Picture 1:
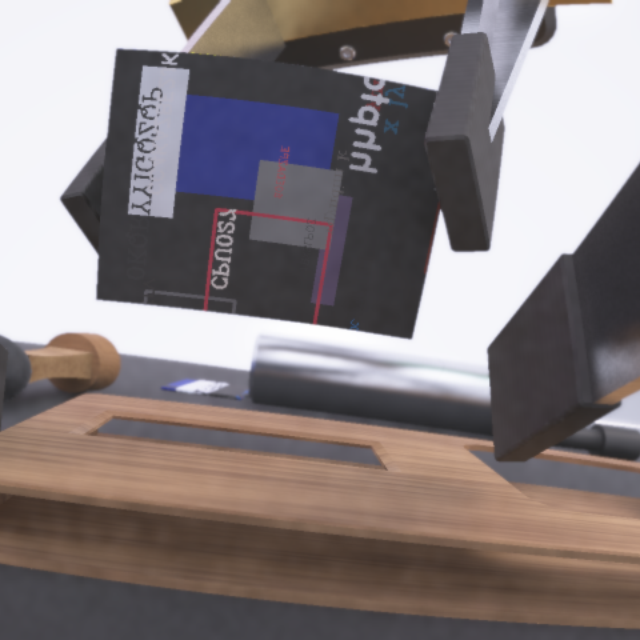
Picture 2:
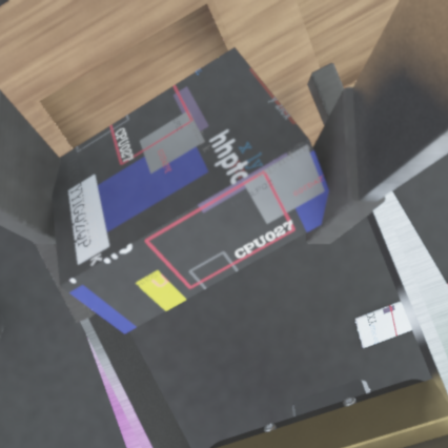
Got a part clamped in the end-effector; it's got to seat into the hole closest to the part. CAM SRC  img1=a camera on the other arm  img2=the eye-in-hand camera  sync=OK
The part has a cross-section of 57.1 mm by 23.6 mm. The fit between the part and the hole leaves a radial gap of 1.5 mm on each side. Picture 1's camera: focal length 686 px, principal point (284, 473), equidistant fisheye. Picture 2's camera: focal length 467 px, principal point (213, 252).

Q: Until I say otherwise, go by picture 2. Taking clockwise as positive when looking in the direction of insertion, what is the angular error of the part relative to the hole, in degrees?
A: -2°
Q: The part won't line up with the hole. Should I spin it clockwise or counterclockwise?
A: Spin it 2° clockwise.
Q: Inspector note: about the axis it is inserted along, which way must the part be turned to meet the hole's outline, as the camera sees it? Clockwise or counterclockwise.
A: clockwise
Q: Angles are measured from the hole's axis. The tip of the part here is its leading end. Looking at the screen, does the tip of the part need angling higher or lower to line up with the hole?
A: Lower
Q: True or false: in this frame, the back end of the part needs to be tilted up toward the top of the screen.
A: True
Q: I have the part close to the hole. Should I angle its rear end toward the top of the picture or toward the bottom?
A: Top
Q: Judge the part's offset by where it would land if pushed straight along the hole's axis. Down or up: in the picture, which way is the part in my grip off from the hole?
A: down
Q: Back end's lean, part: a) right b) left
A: a
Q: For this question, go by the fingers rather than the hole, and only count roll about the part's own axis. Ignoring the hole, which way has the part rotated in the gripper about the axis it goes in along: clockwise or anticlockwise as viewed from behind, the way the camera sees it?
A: anticlockwise
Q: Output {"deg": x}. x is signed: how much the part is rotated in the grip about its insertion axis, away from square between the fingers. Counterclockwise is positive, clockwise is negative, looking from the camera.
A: {"deg": 26}
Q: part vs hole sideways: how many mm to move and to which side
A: 4.1 mm, left
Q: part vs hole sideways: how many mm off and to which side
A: 4.1 mm, right
